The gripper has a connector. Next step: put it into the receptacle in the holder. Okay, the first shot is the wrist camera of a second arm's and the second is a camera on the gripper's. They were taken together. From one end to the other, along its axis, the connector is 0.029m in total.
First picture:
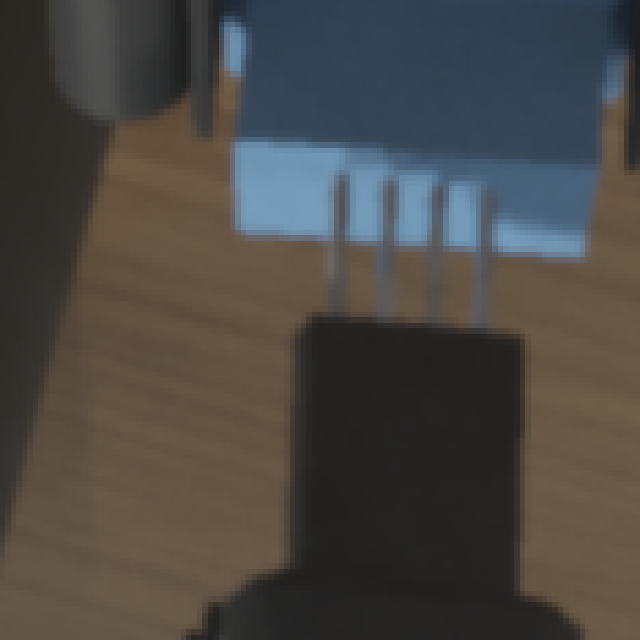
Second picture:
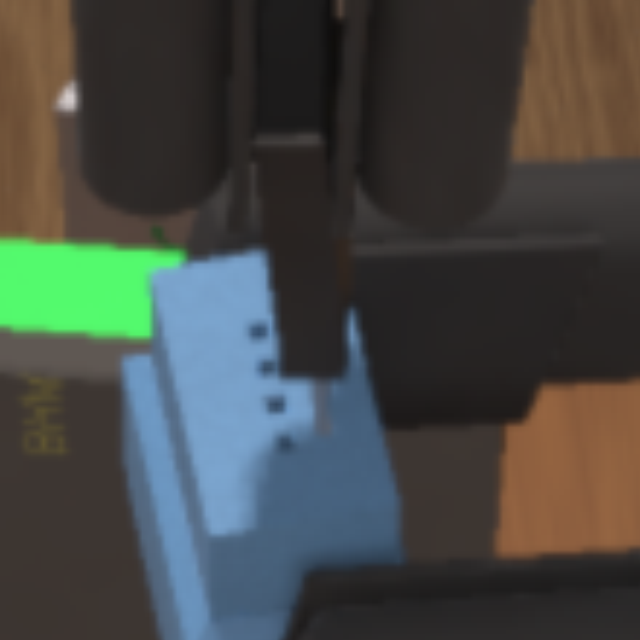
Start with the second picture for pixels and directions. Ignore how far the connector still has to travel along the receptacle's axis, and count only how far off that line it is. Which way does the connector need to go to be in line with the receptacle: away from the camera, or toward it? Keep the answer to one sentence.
It needs to go toward the camera.
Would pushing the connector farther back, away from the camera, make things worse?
Yes
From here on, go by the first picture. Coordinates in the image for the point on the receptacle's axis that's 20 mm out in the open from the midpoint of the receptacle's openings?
(383, 570)
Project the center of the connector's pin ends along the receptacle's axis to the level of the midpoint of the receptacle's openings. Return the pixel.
(415, 174)
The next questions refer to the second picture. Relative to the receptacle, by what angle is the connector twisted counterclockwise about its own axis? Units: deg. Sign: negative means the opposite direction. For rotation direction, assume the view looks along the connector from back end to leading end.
-14
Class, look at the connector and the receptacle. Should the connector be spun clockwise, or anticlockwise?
anticlockwise
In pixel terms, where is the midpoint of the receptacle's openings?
(272, 385)
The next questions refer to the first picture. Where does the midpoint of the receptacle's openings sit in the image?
(413, 200)
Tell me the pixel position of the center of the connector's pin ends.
(414, 183)
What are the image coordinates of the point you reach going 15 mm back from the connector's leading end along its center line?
(405, 473)
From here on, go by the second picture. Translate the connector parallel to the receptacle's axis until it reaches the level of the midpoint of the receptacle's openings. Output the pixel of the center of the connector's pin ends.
(325, 376)
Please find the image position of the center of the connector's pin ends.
(325, 371)
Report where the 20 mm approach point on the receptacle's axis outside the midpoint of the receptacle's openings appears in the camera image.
(279, 151)
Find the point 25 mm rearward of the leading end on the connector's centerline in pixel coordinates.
(297, 97)
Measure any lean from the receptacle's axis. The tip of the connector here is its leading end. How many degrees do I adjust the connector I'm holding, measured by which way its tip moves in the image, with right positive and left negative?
-5°
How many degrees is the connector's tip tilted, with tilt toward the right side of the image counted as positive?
5°
